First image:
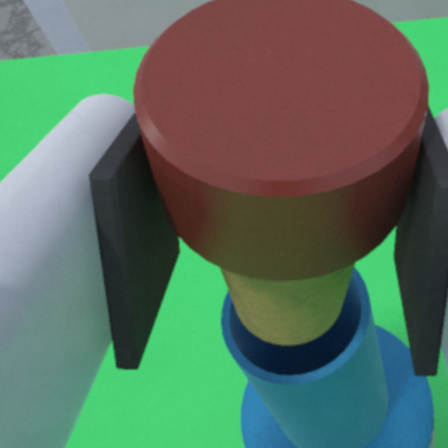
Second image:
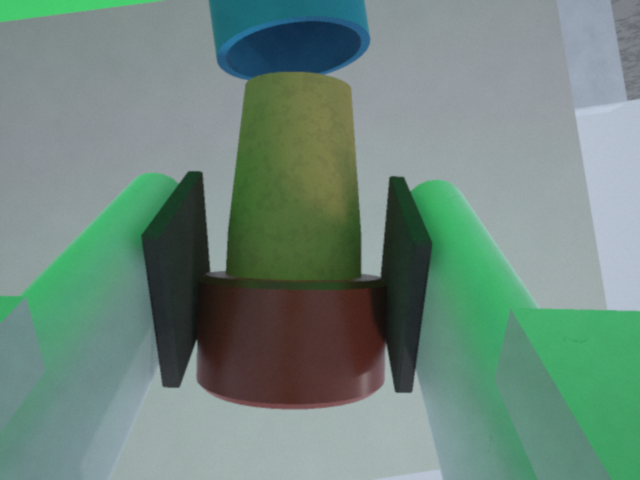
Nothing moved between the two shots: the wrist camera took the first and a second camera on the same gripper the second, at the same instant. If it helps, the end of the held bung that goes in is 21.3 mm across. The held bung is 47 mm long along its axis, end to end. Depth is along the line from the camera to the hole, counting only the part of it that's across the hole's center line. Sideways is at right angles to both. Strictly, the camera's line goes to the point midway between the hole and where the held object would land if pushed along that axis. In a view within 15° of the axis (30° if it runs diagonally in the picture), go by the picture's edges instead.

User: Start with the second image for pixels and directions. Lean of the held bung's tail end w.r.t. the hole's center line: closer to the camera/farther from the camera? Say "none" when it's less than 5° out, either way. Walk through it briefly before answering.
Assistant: If it were straight, the held bung would be seen about 71° from end-on
It's seen about 74° from end-on
Its tail end leans 74 - 71 = 3° farther from the camera, so its tip points closer to the camera
So: none

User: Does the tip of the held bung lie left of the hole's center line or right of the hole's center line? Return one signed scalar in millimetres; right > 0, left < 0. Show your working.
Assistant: Tip at (298, 89), hole at (294, 53)
Gap along the axis ≈ 5.8 mm
Pushed straight in, it lands at (293, 54)
Its miss has a component of 0.6 px left
Scale that way ≈ 6.2 px/mm
Offset = 0.6 / 6.2 = 0.1 mm
So: -0.1

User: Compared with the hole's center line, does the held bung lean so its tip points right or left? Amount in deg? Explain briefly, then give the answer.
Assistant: Tip at (298, 89)
30 mm back along its center line: (293, 275)
If it were straight, that would be at (325, 274)
The difference has a component of 31.2 px left
At about 6.27 px/mm, that's 31.2 / 6.27 = 5.0 mm
Its tail end leans asin(5.0 / 30) = 10° that way, so its tip points right
So: right, 10°
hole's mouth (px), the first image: (294, 309)
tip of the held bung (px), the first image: (288, 294)
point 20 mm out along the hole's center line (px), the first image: (269, 249)
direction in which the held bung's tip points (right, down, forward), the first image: [-0.02, 0.61, 0.79]
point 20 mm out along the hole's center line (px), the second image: (311, 176)
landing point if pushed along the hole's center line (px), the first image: (295, 309)
